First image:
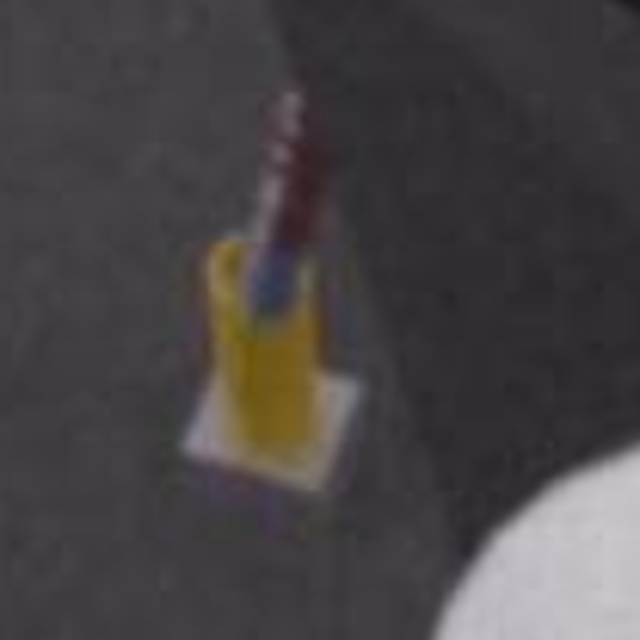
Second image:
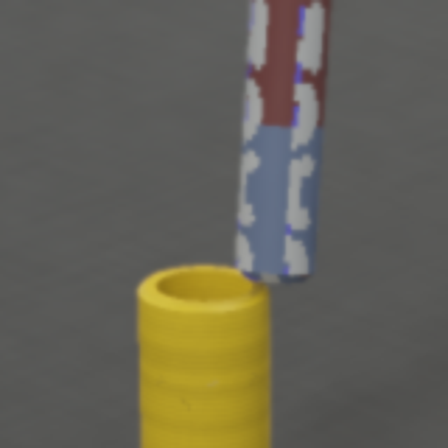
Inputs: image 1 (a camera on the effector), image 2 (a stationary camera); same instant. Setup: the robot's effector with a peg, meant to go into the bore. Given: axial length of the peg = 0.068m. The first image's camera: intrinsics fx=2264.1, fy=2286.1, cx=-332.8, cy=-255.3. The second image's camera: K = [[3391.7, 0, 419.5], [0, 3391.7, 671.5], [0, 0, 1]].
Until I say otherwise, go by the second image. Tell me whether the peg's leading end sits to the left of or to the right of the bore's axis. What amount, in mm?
5 mm right
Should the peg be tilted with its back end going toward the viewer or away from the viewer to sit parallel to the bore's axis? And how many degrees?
12 deg toward
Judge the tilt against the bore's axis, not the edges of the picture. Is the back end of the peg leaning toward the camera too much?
No
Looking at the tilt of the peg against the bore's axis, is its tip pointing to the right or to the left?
left
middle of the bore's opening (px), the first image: (257, 266)
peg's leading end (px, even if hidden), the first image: (262, 304)
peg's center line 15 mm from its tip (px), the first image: (289, 199)
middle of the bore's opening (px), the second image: (203, 285)
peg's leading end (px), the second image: (274, 279)
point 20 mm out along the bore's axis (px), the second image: (200, 17)
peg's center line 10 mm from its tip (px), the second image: (282, 142)
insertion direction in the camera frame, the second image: [-0.02, 0.90, 0.43]
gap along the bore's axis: 1 mm
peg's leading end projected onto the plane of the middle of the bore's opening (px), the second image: (274, 287)
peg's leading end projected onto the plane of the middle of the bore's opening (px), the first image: (262, 308)
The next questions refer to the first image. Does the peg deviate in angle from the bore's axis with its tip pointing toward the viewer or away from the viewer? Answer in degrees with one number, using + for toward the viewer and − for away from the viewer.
-3
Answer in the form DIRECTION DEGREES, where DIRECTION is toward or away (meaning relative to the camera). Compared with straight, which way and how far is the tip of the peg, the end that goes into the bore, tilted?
away 3
